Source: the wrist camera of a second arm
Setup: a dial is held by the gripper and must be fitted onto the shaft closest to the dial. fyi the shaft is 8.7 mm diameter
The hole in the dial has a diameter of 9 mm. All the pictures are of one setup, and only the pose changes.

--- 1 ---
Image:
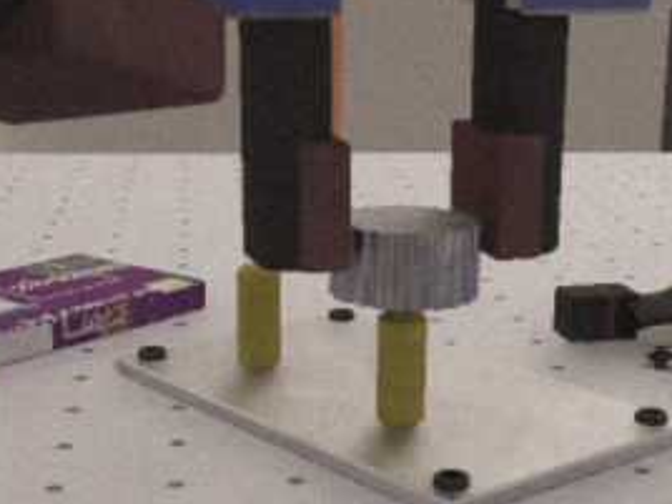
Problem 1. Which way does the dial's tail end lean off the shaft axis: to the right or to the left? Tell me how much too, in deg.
right, 1°
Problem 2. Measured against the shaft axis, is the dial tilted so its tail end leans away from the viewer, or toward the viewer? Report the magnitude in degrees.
0°
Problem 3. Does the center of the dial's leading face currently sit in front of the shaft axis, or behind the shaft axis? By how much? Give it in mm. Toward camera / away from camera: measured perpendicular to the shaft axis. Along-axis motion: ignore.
0.0 mm
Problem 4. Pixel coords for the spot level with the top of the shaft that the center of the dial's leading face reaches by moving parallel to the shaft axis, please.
(403, 308)
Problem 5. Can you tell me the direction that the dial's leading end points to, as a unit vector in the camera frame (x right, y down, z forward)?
[-0.03, 0.96, 0.29]

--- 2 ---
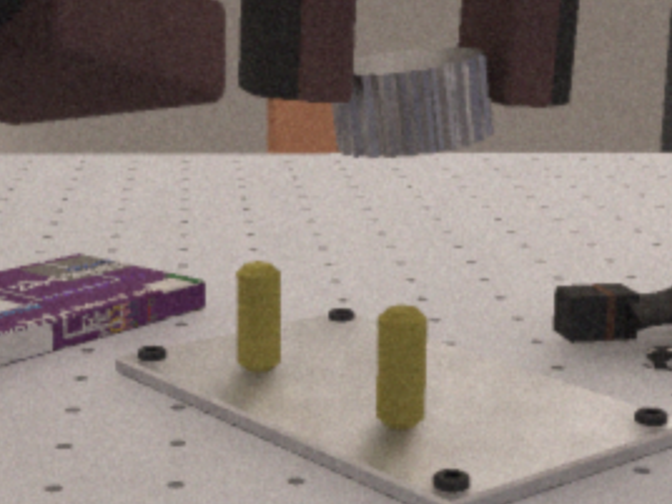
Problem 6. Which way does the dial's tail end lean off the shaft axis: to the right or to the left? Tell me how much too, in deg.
left, 8°
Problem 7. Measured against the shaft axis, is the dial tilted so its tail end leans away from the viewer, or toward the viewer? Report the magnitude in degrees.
toward, 3°
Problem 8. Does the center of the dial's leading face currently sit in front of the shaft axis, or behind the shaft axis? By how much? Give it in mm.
in front, 4.4 mm
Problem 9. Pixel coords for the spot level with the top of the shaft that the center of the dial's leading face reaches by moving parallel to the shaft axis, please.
(411, 315)
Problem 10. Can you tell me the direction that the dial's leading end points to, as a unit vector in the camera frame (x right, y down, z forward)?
[0.12, 0.93, 0.34]

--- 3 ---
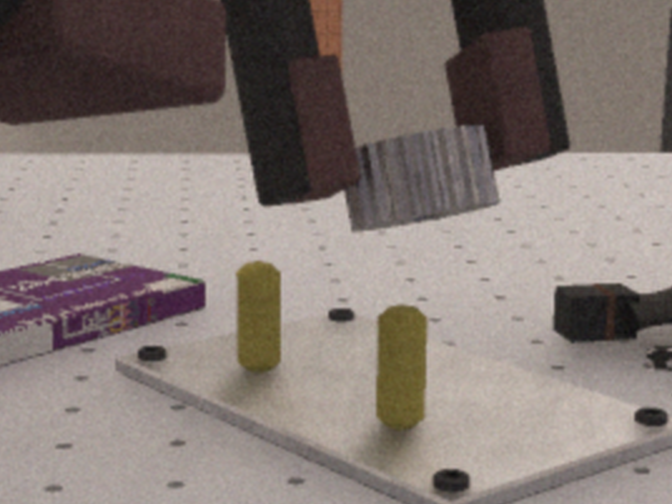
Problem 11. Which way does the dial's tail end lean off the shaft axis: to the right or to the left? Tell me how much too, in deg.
left, 12°
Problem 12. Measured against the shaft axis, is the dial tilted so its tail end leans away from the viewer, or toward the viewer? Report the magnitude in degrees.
away, 15°
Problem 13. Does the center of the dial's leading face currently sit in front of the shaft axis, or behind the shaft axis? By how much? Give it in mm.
behind, 1.4 mm
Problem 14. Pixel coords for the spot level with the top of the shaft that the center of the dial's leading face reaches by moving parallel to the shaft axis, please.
(423, 307)
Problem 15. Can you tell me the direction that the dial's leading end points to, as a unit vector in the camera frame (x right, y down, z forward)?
[0.19, 0.98, 0.04]

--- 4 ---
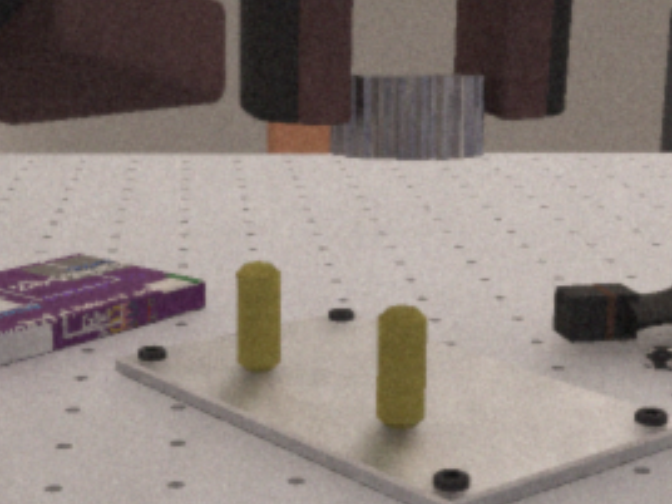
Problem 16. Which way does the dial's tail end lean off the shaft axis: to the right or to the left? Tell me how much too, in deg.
0°
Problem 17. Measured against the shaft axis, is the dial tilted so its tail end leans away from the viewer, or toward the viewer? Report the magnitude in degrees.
away, 4°
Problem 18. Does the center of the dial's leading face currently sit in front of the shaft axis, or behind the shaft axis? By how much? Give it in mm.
0.0 mm
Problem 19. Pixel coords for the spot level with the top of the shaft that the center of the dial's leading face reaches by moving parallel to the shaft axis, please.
(402, 309)
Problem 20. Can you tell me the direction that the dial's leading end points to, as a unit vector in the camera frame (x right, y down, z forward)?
[-0.01, 0.97, 0.22]

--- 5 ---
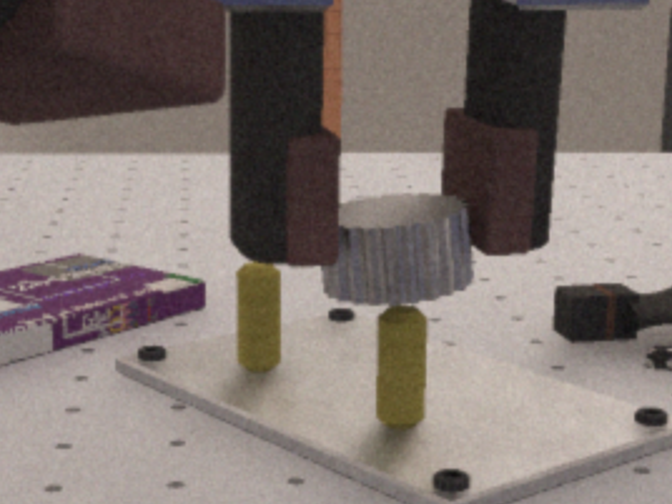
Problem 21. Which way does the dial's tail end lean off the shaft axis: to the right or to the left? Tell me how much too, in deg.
left, 6°
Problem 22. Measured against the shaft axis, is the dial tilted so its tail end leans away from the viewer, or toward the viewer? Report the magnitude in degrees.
toward, 2°
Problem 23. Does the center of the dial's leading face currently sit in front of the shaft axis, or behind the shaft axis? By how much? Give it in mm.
in front, 1.2 mm
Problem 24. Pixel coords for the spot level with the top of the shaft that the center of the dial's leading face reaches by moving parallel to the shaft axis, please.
(398, 310)
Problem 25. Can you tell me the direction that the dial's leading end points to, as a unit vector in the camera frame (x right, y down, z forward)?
[0.08, 0.94, 0.32]

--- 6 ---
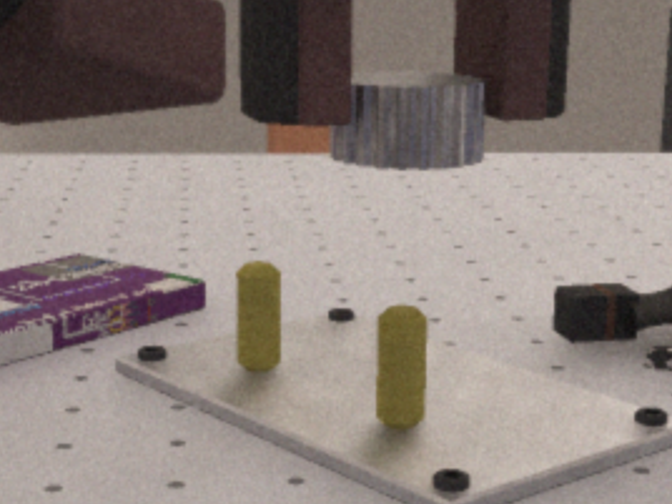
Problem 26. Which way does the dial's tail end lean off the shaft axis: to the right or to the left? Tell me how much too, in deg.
0°
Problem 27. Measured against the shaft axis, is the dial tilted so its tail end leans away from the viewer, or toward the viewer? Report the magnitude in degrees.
0°
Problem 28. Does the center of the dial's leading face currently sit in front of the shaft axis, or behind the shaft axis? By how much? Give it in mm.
0.0 mm
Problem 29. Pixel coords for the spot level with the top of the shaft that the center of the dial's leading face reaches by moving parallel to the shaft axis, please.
(402, 309)
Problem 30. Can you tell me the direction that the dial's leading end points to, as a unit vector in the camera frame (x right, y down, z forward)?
[-0.02, 0.96, 0.30]

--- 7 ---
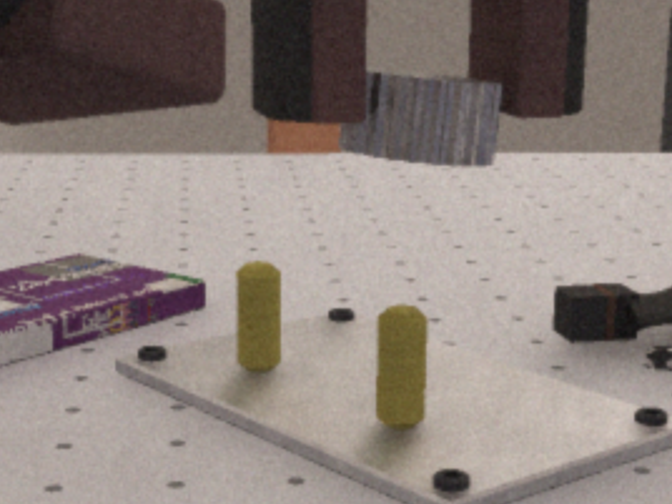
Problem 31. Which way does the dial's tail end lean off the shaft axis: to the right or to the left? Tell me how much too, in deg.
right, 5°
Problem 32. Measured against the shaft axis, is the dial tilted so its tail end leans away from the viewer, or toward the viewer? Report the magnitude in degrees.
away, 3°
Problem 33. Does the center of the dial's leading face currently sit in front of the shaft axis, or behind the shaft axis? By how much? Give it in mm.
in front, 4.3 mm
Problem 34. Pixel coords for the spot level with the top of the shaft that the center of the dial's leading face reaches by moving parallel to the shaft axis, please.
(412, 315)
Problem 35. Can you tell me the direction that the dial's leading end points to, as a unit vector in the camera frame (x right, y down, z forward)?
[-0.11, 0.97, 0.24]
